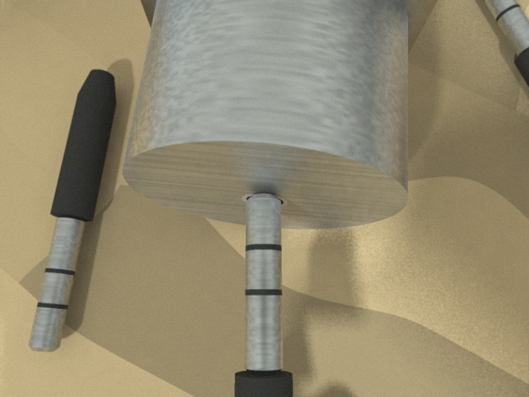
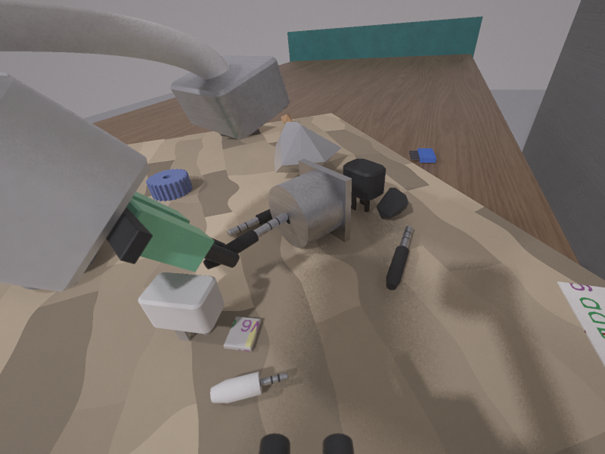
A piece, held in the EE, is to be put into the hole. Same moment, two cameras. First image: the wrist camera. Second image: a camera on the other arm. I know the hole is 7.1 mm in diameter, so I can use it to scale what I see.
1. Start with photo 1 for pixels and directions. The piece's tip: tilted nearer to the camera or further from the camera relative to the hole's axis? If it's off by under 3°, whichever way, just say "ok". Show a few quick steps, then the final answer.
If it were straight, the piece would be seen about 74° from end-on
It's seen about 76° from end-on
Its back end leans 76 - 74 = 2° further from the camera, so its tip points nearer to the camera
=> ok
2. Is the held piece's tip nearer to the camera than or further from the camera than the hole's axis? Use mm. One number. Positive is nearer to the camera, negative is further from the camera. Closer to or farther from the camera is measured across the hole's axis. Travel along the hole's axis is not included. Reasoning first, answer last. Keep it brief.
Photo 1: tip at (263, 196), hole at (264, 200)
Photo 2: tip at (286, 215), hole at (287, 219)
Let g be the gap along the axis, d the offset away from photo 1's camera, and s the offset to the right in photo 1
s ≈ -0.3 mm
In photo 1 it looks -0.7 mm out along the axis: 0.96 g + 0.27 d = -0.7
In photo 2 it looks -3.2 mm across the axis (down is positive): 0.78 d + 0.63 s = -3.2
Solving: g = 0.4 mm, d = -3.9 mm
=> 3.9
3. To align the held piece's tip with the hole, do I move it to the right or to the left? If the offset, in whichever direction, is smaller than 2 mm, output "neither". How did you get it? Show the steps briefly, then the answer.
Tip at (263, 196), hole at (264, 200)
Gap along the axis ≈ 0.4 mm
Pushed straight in, it lands at (263, 194)
Its miss has a component of 1.8 px to the left
Scale that way ≈ 5.37 px/mm
Offset = 1.8 / 5.37 = 0.3 mm
=> neither
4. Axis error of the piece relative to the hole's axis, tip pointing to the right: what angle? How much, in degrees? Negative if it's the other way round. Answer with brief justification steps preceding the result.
Tip at (263, 196)
30 mm back along its center line: (263, 373)
If it were straight, that would be at (245, 373)
The difference has a component of 18.0 px to the right
At about 6.13 px/mm, that's 18.0 / 6.13 = 2.9 mm
Its back end leans asin(2.9 / 30) = 6° that way, so its tip points to the left
=> -6
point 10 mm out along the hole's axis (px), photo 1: (259, 252)
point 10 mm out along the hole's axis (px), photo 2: (276, 225)
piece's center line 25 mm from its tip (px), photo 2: (260, 231)
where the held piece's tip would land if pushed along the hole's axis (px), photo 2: (286, 215)
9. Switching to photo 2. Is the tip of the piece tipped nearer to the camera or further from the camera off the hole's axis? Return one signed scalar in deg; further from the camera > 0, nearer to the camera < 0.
3
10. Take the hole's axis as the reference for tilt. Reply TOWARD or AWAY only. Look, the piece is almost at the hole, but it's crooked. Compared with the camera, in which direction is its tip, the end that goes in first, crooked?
AWAY
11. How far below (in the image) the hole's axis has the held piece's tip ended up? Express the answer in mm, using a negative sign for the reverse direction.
-3.3
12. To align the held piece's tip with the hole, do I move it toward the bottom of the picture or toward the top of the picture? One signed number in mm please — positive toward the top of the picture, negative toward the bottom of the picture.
-3.3
